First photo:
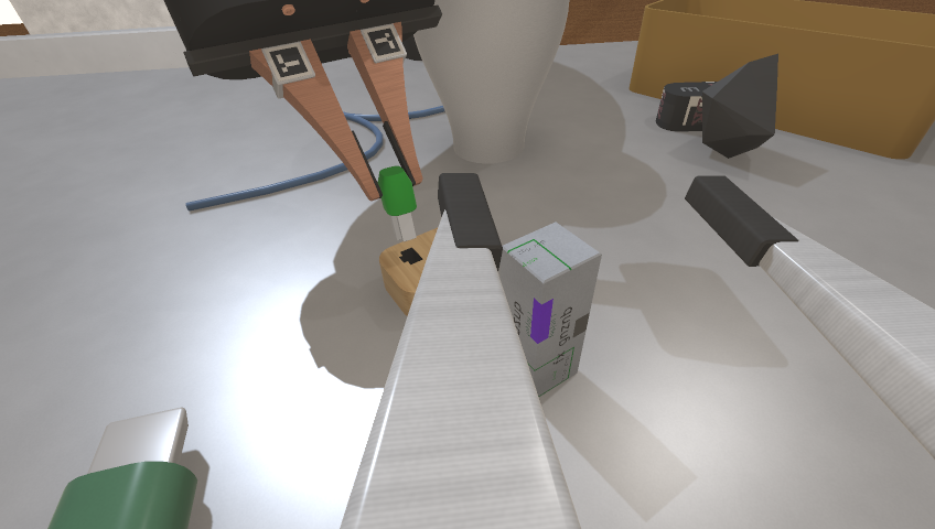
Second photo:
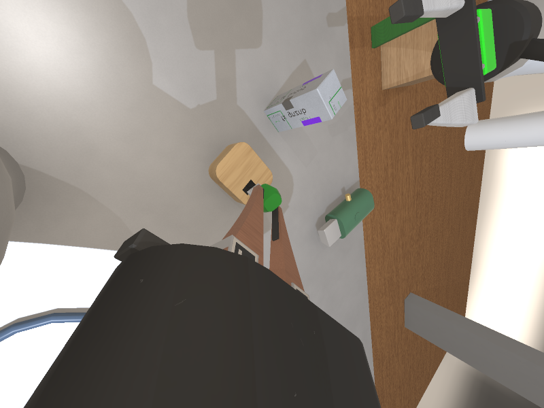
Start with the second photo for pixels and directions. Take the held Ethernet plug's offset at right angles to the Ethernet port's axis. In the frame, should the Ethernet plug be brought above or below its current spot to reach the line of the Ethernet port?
Above
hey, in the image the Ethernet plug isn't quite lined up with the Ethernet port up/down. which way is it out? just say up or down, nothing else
down
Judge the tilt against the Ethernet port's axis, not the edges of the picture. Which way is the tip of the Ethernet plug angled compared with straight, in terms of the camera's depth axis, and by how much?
Away from the camera, 6.2°
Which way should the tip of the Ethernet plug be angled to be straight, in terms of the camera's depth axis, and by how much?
Toward the camera, 6.2°
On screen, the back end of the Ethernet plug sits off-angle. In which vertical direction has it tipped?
Down
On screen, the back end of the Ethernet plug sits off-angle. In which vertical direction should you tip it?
Up
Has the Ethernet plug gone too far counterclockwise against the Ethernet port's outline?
No
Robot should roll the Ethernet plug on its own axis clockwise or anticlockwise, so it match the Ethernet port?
anticlockwise
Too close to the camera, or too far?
Too close.
